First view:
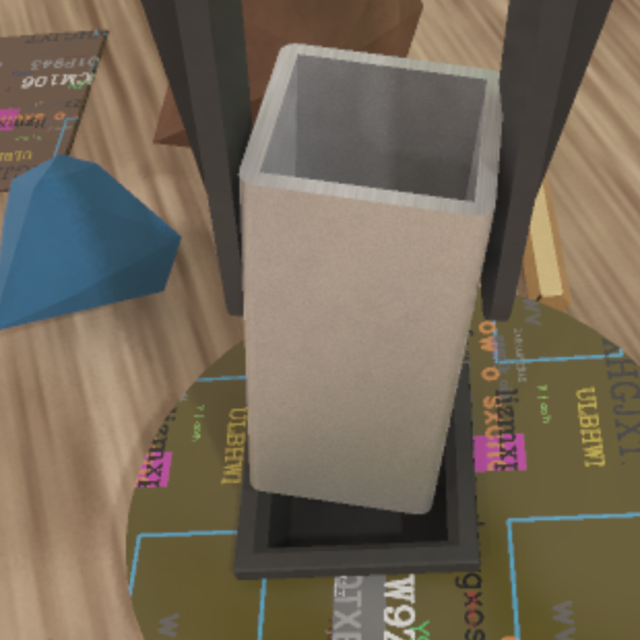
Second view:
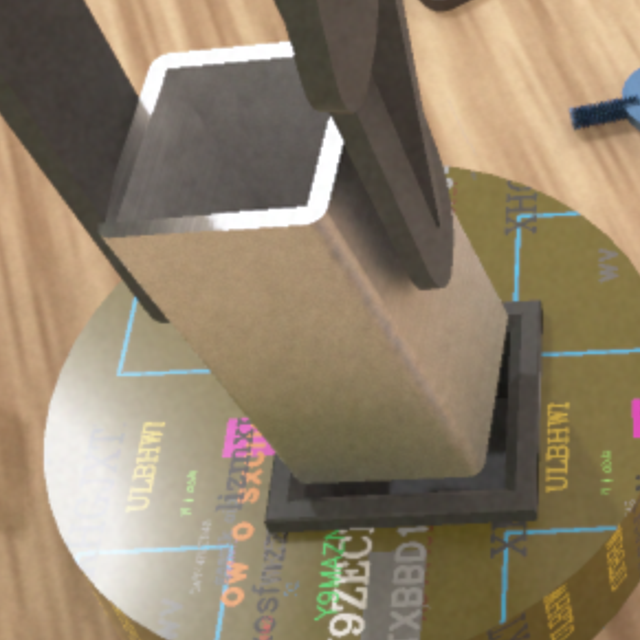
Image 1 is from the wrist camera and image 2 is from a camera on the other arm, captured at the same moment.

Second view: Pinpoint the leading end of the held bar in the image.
[403, 393]
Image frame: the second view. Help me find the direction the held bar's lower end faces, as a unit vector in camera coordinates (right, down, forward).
[0.21, 0.58, 0.79]
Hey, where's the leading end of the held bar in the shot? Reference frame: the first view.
[351, 430]
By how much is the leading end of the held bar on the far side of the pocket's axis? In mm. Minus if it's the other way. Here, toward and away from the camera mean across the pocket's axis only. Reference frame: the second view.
-2
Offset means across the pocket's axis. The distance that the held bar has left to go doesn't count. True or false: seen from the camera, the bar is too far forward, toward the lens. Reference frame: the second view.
True
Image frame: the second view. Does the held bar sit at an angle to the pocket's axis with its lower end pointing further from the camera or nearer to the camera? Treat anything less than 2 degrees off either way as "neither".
neither
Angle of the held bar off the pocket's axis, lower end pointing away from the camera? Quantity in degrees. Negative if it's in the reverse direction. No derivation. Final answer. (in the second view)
+1
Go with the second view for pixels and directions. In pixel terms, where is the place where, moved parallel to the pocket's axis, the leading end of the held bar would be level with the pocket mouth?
[409, 416]
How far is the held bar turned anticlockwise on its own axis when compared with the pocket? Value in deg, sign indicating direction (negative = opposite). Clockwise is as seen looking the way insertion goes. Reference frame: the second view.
-7
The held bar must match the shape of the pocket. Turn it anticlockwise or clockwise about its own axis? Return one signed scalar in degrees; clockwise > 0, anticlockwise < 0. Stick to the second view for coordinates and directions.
-7
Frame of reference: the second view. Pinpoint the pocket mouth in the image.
[409, 404]
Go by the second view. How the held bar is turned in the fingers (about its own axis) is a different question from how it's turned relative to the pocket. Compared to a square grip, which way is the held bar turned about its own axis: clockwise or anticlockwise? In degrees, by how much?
7 degrees clockwise
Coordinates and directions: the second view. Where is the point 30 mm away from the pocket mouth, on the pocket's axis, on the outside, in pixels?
[376, 281]
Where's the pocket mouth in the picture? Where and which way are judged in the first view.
[357, 461]
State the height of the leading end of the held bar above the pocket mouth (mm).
6
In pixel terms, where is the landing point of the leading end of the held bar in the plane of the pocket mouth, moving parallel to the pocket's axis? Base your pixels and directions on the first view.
[356, 449]
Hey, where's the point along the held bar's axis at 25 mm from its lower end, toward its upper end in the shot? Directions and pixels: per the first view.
[361, 330]
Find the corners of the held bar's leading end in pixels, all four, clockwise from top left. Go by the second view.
[330, 317], [509, 306], [482, 476], [292, 484]
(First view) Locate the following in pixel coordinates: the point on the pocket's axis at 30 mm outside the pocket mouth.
[332, 356]
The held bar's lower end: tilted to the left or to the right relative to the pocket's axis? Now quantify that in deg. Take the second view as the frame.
11 degrees right
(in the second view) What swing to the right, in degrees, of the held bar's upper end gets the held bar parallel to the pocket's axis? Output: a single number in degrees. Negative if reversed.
+11
